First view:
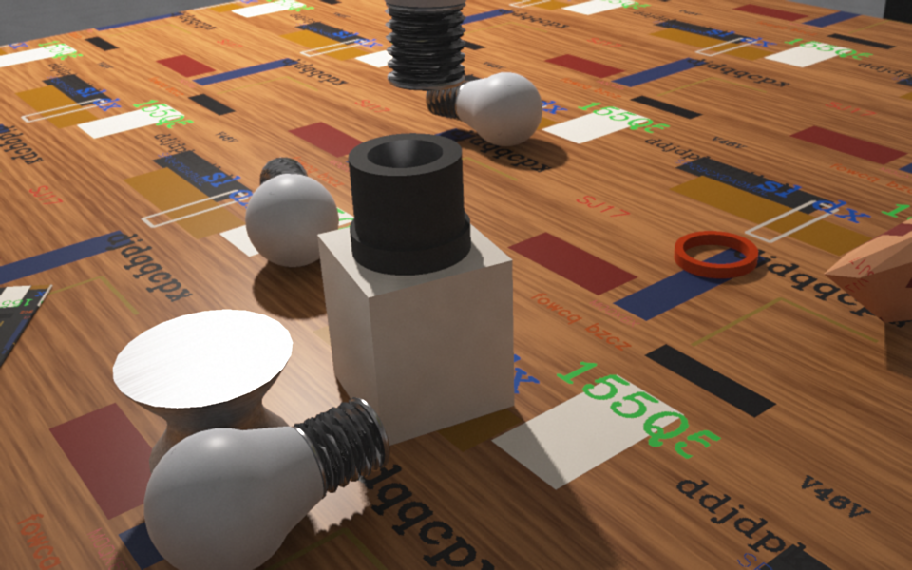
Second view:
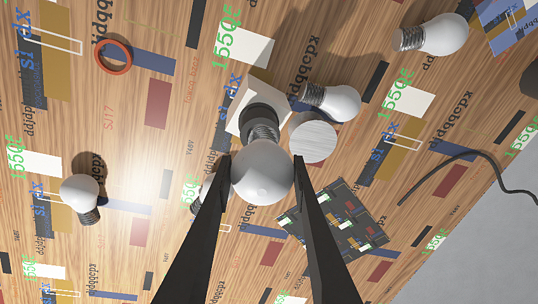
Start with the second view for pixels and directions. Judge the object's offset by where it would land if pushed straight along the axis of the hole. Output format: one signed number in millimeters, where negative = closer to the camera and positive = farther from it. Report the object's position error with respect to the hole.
-12
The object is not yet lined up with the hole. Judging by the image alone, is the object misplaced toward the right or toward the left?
Toward the right
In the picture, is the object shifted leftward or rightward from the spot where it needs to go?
It's shifted rightward.
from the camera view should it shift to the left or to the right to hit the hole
to the left
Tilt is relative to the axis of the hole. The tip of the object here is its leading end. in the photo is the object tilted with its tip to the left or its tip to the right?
right
